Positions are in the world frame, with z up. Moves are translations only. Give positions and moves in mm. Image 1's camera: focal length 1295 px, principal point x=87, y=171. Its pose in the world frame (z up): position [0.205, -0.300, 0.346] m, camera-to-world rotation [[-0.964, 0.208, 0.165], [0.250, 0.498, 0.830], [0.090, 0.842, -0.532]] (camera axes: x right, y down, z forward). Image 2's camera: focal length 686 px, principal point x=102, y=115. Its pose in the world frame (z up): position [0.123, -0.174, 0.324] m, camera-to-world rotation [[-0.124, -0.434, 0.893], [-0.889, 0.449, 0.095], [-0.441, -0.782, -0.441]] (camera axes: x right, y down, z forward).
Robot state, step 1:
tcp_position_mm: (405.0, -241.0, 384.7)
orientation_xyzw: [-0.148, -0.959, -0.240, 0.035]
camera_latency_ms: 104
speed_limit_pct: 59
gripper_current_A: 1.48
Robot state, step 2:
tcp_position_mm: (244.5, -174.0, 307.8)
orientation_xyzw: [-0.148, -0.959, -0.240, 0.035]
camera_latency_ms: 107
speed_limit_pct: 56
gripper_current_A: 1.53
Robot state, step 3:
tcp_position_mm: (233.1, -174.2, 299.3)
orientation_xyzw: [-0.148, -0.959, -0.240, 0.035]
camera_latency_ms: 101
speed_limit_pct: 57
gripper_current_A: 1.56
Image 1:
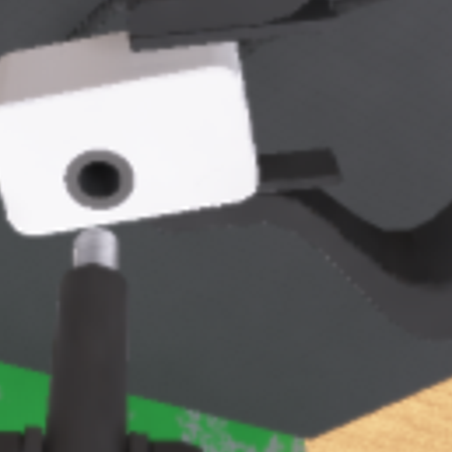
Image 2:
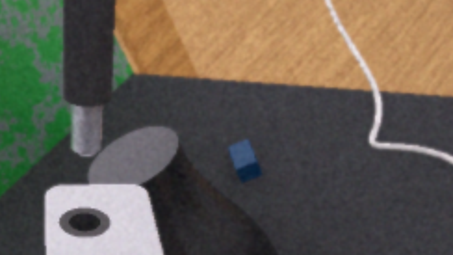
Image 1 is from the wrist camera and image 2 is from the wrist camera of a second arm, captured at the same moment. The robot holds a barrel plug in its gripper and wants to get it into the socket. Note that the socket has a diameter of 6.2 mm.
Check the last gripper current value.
1.56 A
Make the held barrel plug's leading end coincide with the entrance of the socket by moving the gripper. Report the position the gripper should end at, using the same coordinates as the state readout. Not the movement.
(233.2, -166.8, 285.5)
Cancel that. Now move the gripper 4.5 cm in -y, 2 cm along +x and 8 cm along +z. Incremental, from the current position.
(20.0, -45.0, 80.0)
